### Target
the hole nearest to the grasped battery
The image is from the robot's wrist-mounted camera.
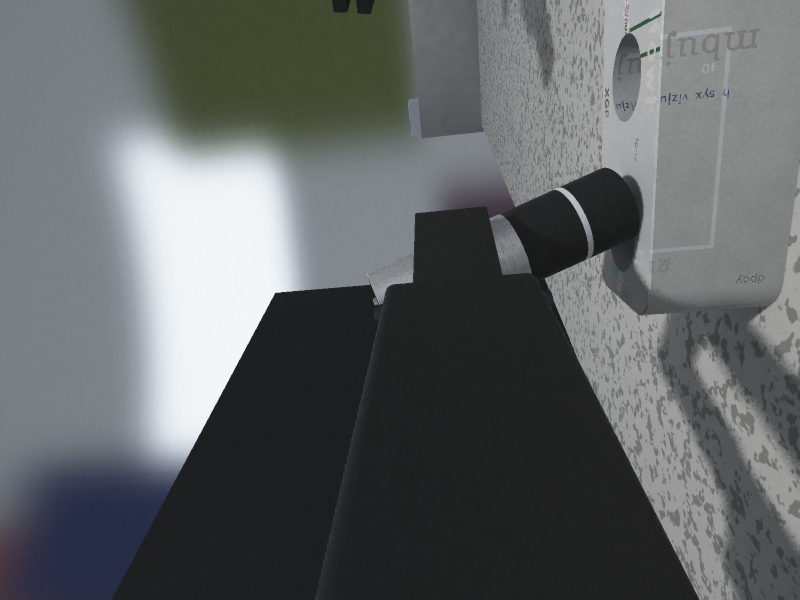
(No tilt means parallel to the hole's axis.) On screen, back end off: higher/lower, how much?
Lower, 19°
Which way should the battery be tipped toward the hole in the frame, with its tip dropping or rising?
dropping
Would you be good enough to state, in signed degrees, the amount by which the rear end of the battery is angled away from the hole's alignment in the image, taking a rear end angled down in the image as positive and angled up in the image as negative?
+19°
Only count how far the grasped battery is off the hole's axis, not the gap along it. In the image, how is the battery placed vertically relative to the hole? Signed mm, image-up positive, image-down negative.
+8.8 mm
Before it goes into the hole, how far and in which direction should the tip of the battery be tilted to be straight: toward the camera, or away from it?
9° toward the camera
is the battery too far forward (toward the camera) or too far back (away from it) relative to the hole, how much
too far forward, 8.2 mm
